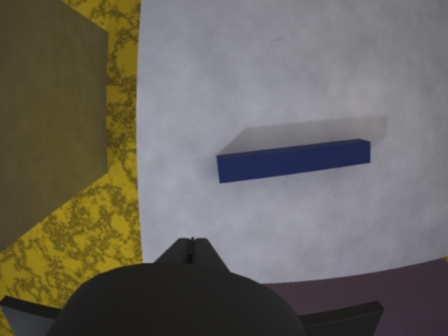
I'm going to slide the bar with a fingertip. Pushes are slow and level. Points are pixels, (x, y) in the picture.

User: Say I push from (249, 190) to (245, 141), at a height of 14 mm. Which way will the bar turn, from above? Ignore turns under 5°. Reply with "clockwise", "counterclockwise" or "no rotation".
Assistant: clockwise
